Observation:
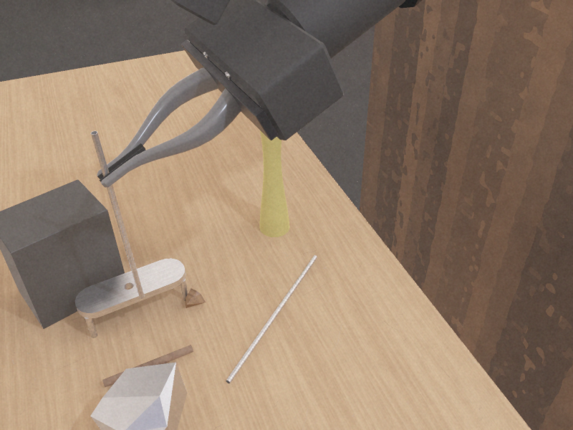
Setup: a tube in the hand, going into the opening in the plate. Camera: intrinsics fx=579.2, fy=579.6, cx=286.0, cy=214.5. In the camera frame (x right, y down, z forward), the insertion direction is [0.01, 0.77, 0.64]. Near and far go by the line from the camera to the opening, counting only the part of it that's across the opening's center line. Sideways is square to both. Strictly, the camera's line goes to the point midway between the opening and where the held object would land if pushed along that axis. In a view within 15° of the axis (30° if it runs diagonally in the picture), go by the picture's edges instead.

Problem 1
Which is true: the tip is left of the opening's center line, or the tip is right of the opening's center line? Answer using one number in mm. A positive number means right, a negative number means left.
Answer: +7.7
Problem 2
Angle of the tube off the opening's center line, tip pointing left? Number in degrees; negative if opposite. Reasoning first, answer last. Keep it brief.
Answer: Tip at (141, 296)
50 mm back along its center line: (128, 251)
If it were straight, that would be at (129, 249)
The difference has a component of 1.7 px left
At about 1.44 px/mm, that's 1.7 / 1.44 = 1.2 mm
Its top leans asin(1.2 / 50) = 1° that way, so its tip points right
Final answer: -1
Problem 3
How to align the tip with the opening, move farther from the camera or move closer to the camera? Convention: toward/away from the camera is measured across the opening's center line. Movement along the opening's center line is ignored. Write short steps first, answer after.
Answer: Tip at (141, 296), opening at (128, 286)
Gap along the axis ≈ 10.4 mm
Pushed straight in, it lands at (144, 305)
Its miss has a component of 23.0 px closer to the camera
Scale that way ≈ 0.89 px/mm
Offset = 23.0 / 0.89 = 25.8 mm
Final answer: farther
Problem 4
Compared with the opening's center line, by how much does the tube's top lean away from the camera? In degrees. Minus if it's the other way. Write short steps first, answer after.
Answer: If it were straight, the tube would be seen about 45° from end-on
It's seen about 43° from end-on
Its top leans 45 - 43 = 2° closer to the camera, so its tip points farther from the camera
Final answer: -2
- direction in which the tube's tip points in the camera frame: [0.02, 0.74, 0.67]
